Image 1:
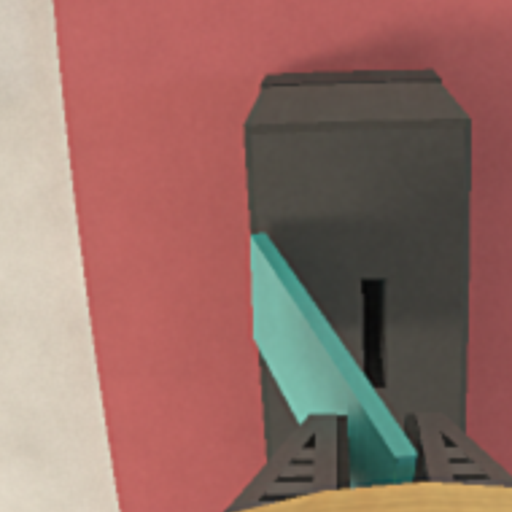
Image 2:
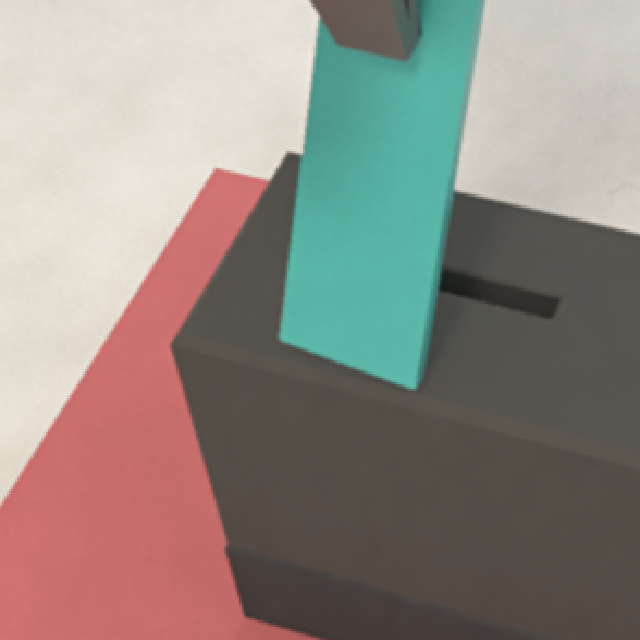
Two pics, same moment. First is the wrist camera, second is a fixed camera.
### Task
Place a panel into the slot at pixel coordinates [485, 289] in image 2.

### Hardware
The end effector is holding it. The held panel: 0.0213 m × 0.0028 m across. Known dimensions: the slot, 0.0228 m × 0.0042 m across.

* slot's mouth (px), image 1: (373, 335)
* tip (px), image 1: (259, 286)
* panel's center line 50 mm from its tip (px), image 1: (344, 428)
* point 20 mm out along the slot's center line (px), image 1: (378, 377)
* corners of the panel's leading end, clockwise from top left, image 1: (249, 234), (264, 232), (268, 336), (253, 338)
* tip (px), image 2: (350, 360)
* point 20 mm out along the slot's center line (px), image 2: (474, 199)
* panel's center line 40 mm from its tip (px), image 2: (384, 124)
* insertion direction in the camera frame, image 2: [0.03, 0.71, 0.70]
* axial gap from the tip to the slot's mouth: 4.1 mm
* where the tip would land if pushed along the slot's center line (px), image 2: (354, 378)
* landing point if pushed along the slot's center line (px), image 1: (260, 279)

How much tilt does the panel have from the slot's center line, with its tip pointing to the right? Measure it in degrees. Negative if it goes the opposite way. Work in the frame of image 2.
-14

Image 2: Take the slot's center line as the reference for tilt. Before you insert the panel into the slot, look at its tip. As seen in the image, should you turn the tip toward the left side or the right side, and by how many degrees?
The right side, 14 degrees

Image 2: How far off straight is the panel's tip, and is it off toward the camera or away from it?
12°, toward the camera

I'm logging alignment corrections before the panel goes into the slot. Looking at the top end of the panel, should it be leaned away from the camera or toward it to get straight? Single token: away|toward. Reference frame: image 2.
toward

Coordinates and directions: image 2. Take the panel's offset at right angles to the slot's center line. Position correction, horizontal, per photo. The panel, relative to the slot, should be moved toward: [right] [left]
Right

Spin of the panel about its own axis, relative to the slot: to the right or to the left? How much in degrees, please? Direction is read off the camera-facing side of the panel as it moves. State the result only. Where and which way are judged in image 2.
left, 1°

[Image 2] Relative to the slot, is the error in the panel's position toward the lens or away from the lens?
Toward the lens

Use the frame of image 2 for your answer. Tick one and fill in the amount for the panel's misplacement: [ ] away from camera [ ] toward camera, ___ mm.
Toward camera, 12.5 mm

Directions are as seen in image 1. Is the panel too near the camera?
Yes

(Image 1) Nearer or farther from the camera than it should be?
nearer
